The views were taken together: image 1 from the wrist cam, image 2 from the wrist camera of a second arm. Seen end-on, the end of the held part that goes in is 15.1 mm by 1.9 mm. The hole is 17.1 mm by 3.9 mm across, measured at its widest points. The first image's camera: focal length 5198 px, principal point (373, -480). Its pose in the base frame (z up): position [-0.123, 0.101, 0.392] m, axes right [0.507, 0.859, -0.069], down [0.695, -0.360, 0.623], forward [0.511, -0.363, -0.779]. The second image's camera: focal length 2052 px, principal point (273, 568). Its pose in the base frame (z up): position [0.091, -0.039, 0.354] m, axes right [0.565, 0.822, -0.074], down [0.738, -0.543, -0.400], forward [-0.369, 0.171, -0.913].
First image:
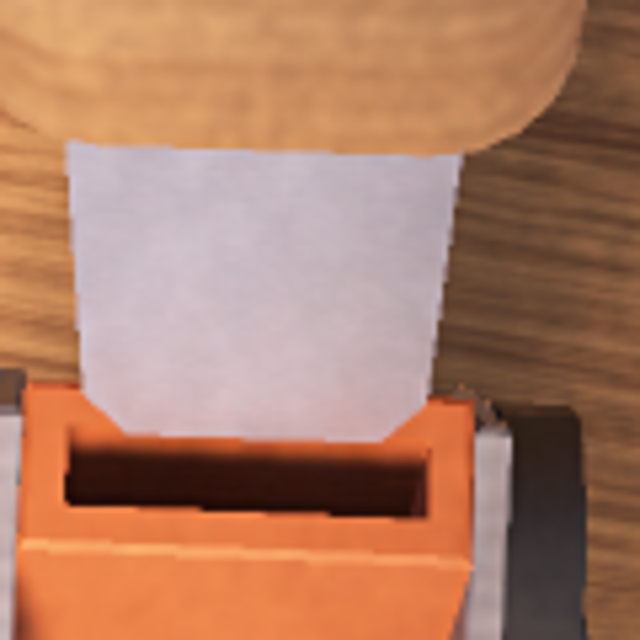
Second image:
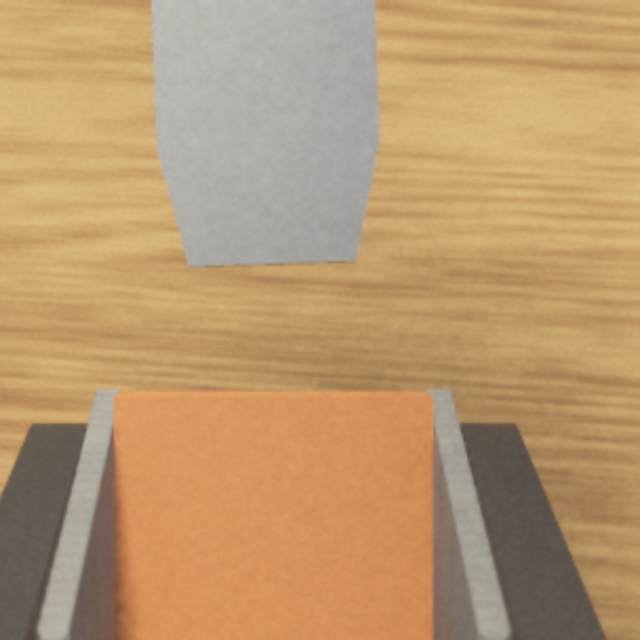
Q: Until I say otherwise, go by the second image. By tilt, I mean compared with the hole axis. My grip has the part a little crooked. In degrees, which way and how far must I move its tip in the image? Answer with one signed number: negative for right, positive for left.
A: 2°
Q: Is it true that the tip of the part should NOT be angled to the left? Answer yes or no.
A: no
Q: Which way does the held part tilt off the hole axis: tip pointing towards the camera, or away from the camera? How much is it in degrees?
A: 0°
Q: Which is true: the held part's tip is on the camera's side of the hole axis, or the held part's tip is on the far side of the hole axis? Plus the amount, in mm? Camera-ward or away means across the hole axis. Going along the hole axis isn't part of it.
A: 0 mm
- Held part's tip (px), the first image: (253, 428)
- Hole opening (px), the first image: (248, 471)
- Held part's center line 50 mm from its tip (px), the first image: (267, 48)
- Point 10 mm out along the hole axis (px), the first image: (257, 411)
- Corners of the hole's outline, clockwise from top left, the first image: (67, 422), (430, 438), (428, 520), (63, 505)
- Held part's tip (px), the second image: (272, 264)
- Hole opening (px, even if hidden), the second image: (273, 394)
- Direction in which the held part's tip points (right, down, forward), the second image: [0.03, 1.00, 0.03]
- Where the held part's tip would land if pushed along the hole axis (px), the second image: (272, 394)
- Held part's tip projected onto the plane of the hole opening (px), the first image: (245, 481)
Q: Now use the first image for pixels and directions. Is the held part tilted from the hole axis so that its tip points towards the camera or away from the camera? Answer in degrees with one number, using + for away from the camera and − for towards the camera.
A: 0
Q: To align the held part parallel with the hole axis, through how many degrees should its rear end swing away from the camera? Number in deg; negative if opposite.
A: 0
